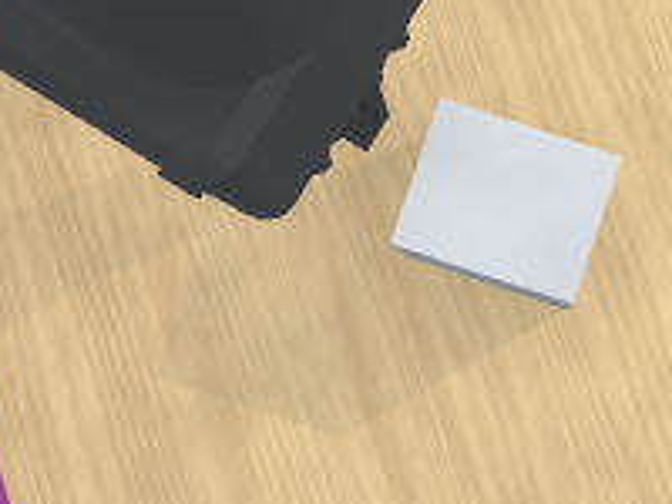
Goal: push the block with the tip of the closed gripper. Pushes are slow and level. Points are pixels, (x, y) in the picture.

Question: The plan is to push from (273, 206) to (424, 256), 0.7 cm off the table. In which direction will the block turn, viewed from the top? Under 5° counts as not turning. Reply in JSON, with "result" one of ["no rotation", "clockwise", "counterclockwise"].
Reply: {"result": "counterclockwise"}
